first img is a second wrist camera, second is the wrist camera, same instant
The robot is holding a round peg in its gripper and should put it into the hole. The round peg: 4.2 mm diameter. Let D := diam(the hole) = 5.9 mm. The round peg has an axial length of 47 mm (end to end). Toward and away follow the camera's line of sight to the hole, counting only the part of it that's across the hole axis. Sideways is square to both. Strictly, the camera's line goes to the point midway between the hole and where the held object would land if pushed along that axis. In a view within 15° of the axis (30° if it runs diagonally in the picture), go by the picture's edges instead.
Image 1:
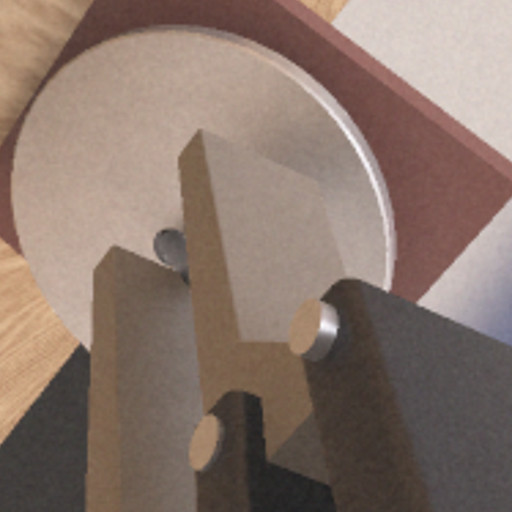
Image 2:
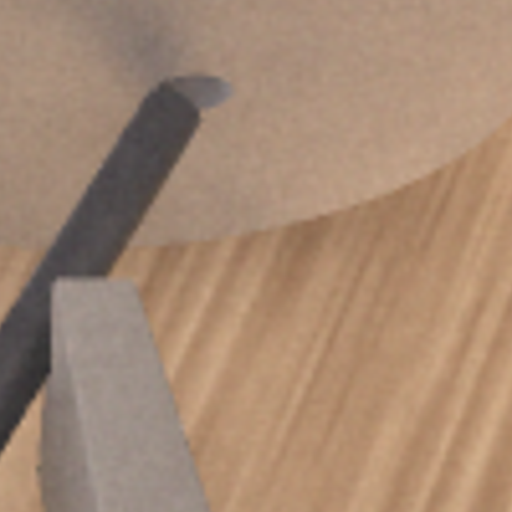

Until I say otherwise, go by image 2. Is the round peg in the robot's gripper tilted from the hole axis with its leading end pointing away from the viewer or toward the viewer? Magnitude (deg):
21° away
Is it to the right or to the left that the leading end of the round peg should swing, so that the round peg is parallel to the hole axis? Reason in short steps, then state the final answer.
Leading end at (172, 111)
20 mm back along its center line: (44, 318)
If it were straight, that would be at (203, 393)
The difference has a component of 148.2 px to the left
At about 15.79 px/mm, that's 148.2 / 15.79 = 9.4 mm
Its back end leans asin(9.4 / 20) = 28° that way, so its leading end points to the right
Answer: left
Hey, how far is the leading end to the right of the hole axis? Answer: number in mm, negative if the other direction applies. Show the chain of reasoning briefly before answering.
Leading end at (172, 111), hole at (190, 93)
Gap along the axis ≈ 1.3 mm
Pushed straight in, it lands at (170, 93)
Its miss has a component of 19.9 px to the left
Scale that way ≈ 14.72 px/mm
Offset = 19.9 / 14.72 = 1.4 mm
Answer: -1.4
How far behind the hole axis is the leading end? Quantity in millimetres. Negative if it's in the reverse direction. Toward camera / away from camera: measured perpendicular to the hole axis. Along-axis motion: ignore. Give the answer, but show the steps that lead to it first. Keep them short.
Image 2: leading end at (172, 111), hole at (190, 93)
Image 1: leading end at (174, 245), hole at (172, 247)
Let g be the gap along the axis, d the offset away from image 2's camera, and s the offset to the right in image 2
s ≈ -1.3 mm
In image 2 it looks 1.1 mm out along the axis: 0.9 g + 0.43 d = 1.1
In image 1 it looks 0.0 mm across the axis (right is positive): -0.97 d + 0.25 s = 0.0
Solving: g = 1.4 mm, d = -0.3 mm
Answer: -0.3
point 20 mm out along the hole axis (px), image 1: (114, 314)
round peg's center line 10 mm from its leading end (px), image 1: (183, 256)
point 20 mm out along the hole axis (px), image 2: (222, 373)
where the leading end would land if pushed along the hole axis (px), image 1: (177, 241)
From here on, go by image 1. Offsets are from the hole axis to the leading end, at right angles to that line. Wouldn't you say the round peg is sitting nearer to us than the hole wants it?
Yes
